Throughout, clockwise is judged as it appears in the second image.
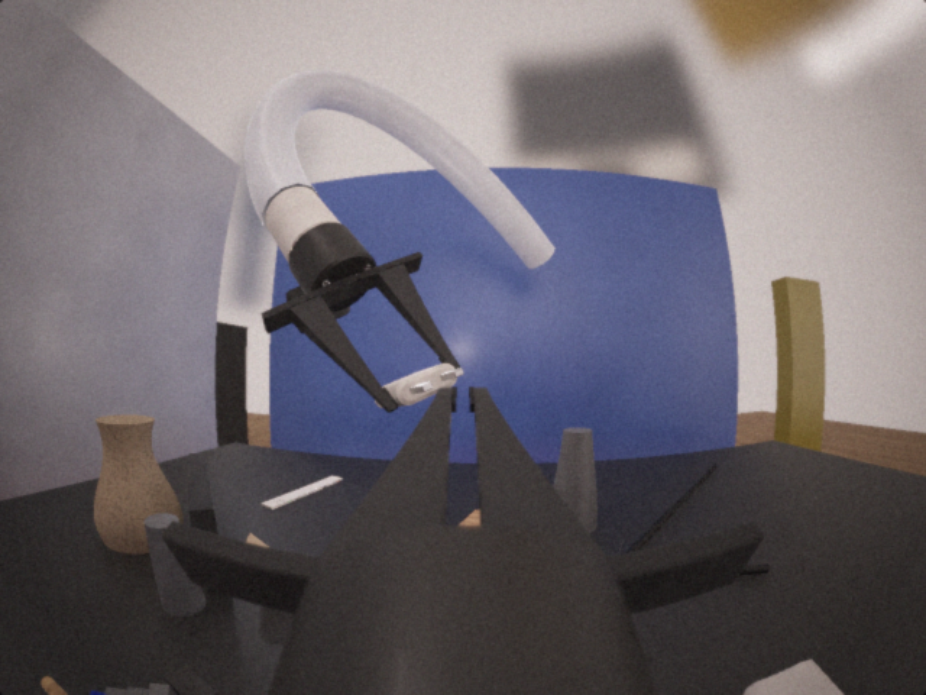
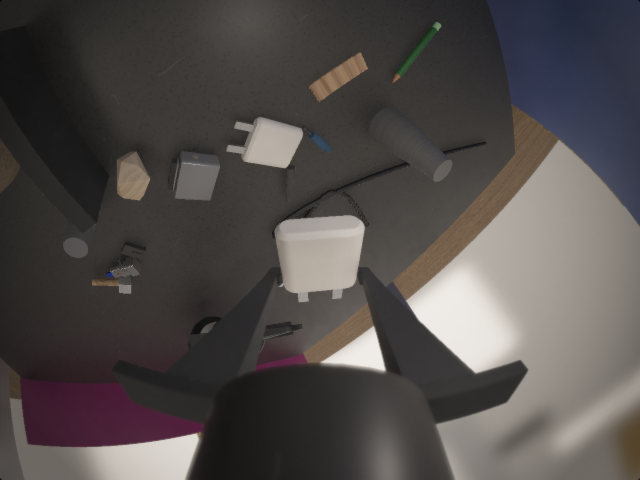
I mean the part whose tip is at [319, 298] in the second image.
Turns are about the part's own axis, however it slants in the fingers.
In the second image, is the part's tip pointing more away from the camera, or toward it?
Away
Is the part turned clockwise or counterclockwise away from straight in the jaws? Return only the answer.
Counterclockwise
